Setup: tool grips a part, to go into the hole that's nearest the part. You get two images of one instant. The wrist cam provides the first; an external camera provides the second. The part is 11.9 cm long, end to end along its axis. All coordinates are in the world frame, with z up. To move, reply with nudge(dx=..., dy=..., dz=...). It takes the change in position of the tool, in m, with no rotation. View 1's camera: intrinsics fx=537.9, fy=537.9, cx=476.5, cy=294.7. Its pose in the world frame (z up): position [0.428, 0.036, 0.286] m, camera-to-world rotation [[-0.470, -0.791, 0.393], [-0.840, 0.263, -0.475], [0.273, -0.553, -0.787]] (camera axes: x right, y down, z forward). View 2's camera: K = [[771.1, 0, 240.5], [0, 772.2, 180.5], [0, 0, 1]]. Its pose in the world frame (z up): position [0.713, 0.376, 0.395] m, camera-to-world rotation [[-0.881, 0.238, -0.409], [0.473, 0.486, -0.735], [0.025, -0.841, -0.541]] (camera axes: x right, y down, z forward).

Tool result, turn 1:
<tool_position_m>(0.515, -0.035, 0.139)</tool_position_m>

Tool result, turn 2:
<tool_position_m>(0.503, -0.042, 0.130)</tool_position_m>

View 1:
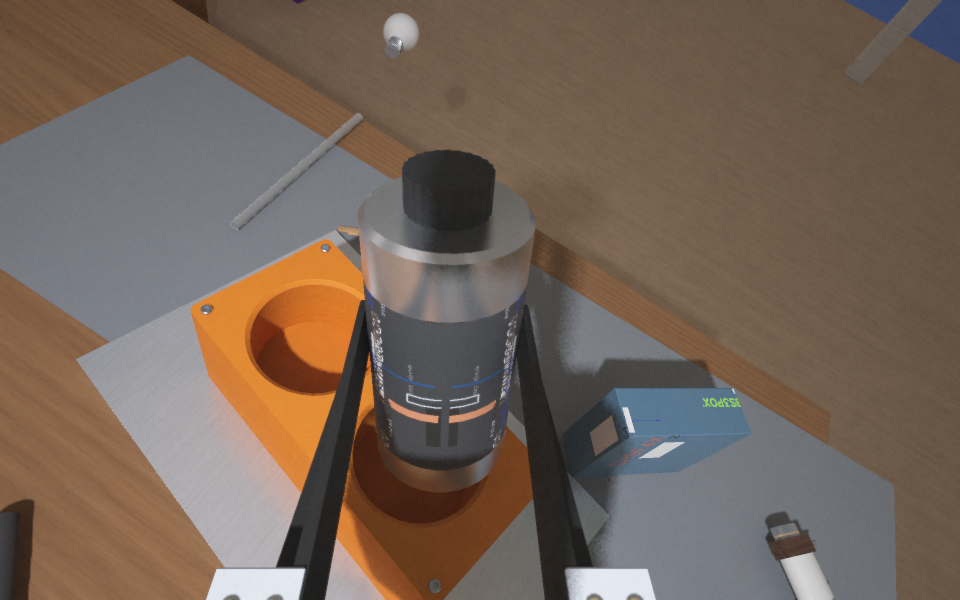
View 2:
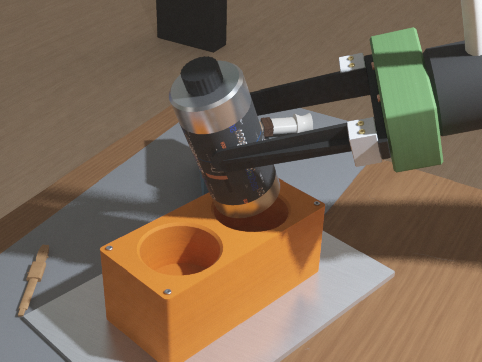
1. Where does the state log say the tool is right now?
(0.503, -0.042, 0.130)
